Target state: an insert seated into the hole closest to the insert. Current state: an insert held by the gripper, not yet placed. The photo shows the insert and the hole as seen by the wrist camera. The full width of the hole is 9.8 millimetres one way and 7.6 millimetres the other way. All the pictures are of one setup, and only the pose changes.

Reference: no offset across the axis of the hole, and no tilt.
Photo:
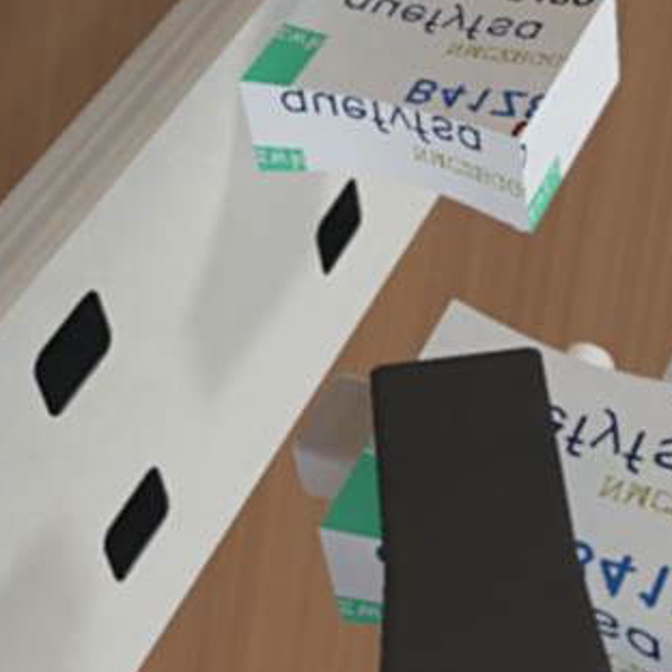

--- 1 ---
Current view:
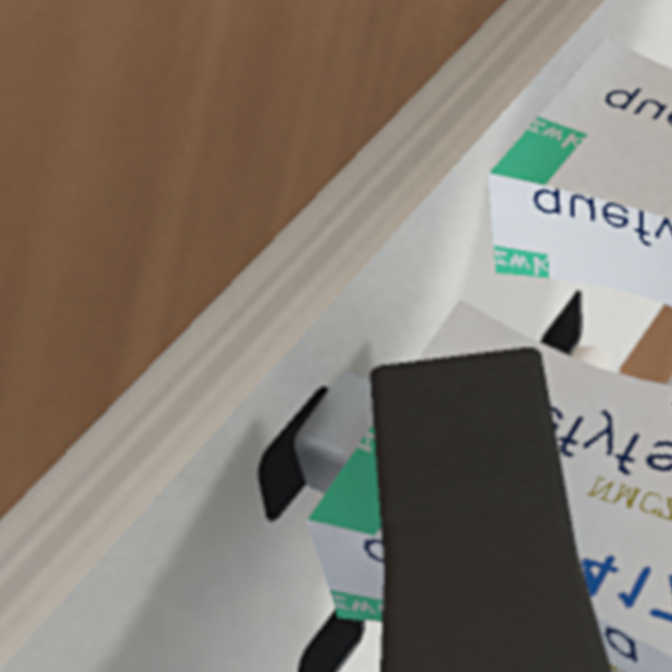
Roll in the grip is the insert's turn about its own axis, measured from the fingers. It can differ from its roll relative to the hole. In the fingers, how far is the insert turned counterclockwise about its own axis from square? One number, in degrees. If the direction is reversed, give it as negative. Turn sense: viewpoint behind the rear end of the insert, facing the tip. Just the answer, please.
0
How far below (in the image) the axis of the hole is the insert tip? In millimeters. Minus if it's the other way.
-3
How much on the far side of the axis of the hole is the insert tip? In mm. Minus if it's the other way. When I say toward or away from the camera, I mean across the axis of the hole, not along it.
2
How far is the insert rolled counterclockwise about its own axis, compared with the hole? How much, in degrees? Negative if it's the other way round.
5
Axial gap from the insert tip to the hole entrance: 0 mm
